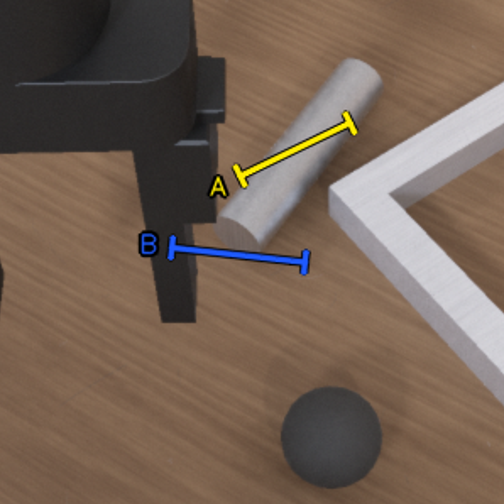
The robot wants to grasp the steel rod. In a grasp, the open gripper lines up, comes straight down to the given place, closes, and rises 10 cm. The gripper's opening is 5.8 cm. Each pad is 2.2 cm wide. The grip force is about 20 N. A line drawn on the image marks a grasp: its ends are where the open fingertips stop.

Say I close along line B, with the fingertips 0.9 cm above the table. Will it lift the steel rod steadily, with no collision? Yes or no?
No
